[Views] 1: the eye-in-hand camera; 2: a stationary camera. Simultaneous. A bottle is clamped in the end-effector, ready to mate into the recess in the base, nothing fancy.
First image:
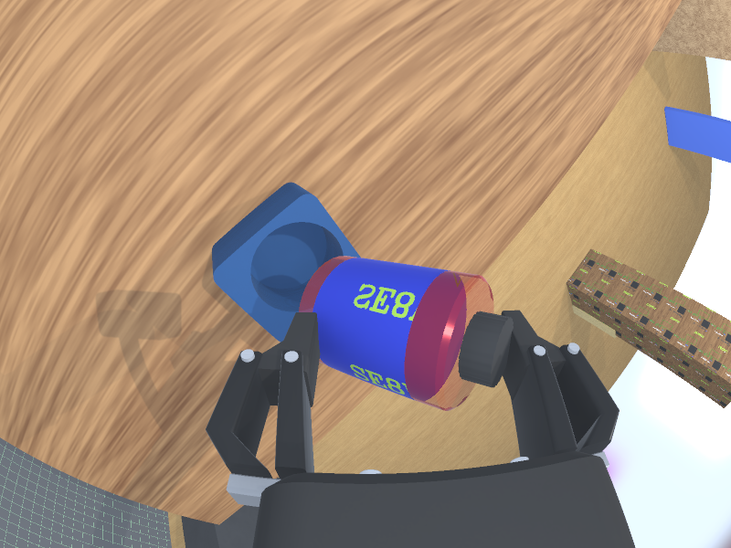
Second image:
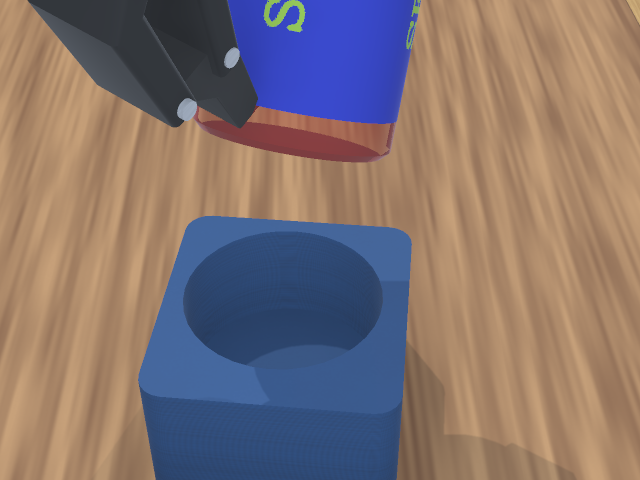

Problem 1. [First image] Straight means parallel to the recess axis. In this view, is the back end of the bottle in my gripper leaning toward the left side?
No
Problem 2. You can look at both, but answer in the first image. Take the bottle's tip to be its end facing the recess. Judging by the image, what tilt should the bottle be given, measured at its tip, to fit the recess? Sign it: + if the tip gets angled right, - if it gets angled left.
27.2°
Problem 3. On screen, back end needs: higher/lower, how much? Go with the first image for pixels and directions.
Lower, 7.9°
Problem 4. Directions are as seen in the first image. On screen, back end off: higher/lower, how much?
Higher, 7.9°
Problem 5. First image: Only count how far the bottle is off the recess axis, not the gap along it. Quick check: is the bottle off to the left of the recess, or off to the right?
It's off to the right.
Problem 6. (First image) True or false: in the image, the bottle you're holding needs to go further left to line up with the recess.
True
